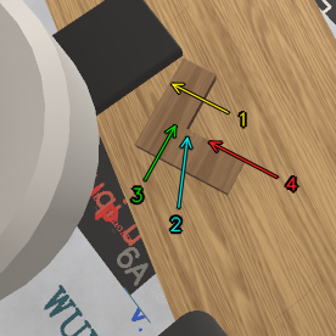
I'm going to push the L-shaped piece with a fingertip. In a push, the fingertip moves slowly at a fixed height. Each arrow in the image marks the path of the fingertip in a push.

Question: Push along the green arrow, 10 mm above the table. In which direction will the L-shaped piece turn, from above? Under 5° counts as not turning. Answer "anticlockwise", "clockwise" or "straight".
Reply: clockwise
